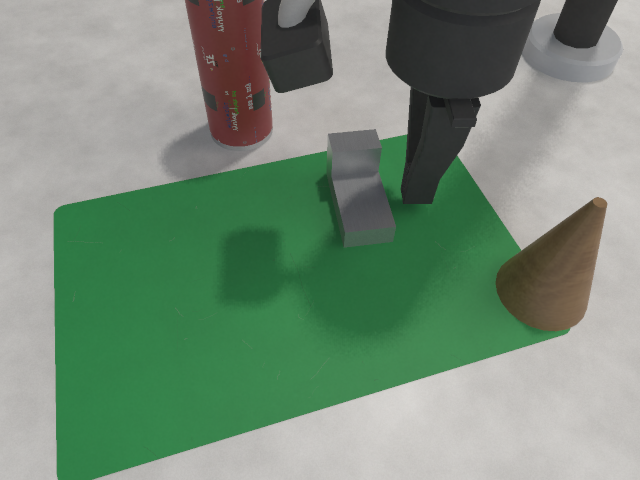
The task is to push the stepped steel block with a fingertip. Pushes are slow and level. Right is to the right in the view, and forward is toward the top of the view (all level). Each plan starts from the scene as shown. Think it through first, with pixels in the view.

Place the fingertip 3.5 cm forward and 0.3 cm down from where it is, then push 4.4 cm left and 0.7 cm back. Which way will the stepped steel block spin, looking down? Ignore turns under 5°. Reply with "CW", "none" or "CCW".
Center of mass: (357, 185)
Path: (411, 165) to (356, 171)
Looking along the push, its line passes 2.2 cm right of the center of mass.
Pushing on the right turns it counterclockwise.
Answer: CCW

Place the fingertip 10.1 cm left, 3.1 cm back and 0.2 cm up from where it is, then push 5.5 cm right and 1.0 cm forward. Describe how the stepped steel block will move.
Center of mass: (357, 185)
Path: (279, 225) to (357, 215)
Looking along the push, its line passes 2.7 cm right of the center of mass.
Pushing on the right turns it counterclockwise.
Answer: It slides, and turns counterclockwise by about 30° (seen from above).

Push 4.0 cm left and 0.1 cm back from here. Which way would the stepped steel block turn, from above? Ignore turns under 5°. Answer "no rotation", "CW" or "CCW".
Center of mass: (357, 185)
Path: (416, 195) to (362, 196)
Looking along the push, its line passes 0.7 cm left of the center of mass.
Pushing on the left turns it clockwise.
Answer: CW
